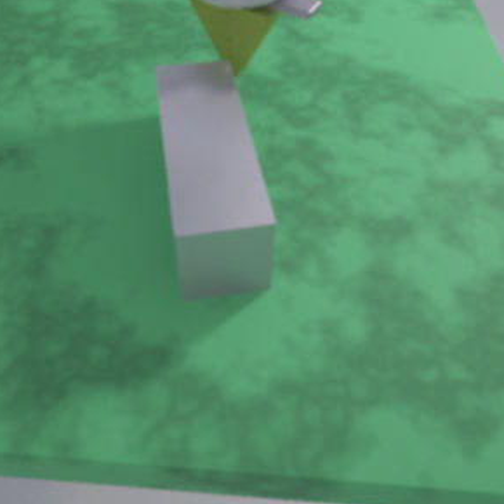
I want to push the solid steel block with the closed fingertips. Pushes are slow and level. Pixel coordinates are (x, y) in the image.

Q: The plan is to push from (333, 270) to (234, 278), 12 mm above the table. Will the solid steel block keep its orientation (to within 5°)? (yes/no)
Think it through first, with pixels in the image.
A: In the image, it goes mostly left.
The center of mass is at (207, 168). Projected to the push's height, it's at (208, 186).
The push's line passes below the center of mass.
Pushing left, below the center of mass, turns it clockwise.
Answer: no
